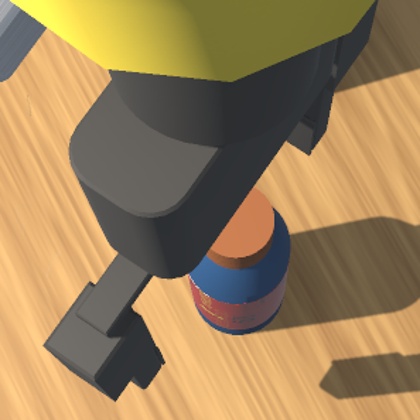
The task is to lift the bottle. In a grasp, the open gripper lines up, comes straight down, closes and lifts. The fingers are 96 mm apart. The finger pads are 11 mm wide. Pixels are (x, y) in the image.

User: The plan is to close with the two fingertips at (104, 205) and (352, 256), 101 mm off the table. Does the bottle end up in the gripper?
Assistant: Yes
